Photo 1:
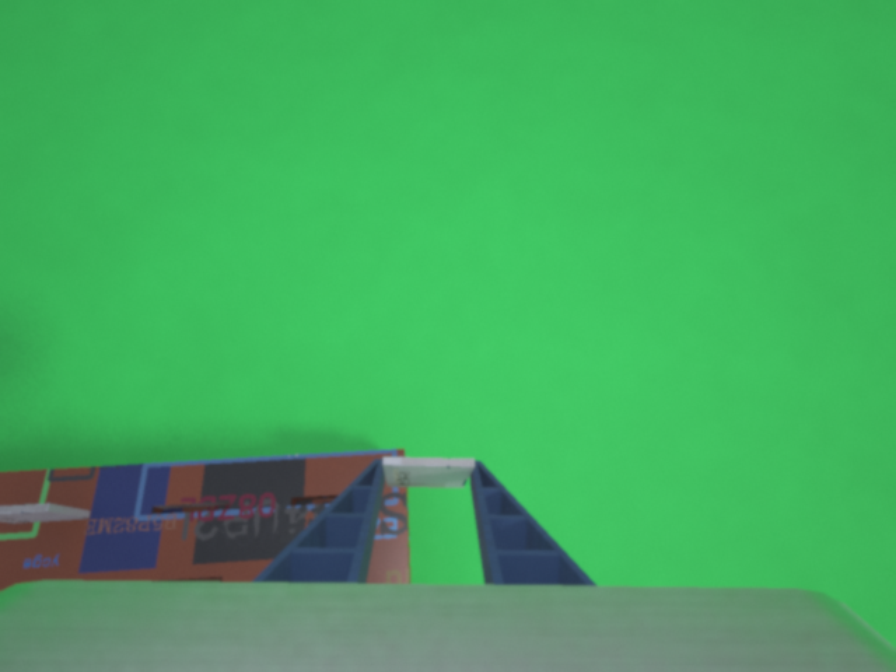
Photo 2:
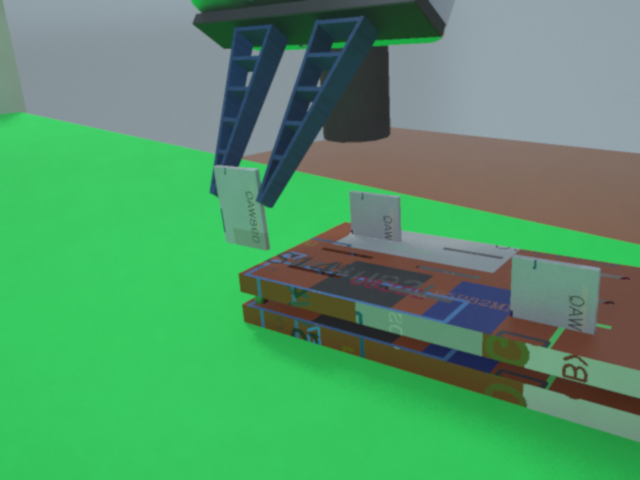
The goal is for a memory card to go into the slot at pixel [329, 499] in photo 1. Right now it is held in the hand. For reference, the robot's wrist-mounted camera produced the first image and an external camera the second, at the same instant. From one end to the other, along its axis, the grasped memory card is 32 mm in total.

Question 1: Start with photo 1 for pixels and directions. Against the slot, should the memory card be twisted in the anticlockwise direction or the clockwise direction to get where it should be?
anticlockwise
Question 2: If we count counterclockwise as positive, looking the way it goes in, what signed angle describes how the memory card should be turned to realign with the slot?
4.2°
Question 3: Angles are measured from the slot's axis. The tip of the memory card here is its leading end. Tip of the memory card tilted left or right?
Left
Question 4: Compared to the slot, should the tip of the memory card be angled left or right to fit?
Right.
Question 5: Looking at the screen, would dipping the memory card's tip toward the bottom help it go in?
No
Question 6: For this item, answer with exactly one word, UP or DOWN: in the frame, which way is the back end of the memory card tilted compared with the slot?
UP
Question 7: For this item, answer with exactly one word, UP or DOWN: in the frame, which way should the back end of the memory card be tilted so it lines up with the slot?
DOWN
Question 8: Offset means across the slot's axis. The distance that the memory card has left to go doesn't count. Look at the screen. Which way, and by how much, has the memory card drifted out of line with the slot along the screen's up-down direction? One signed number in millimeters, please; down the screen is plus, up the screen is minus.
-4.0 mm
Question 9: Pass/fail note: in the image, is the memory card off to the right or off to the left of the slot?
Off to the right
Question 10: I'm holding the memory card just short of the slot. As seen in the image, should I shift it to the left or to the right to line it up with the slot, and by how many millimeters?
To the left, 31.2 mm
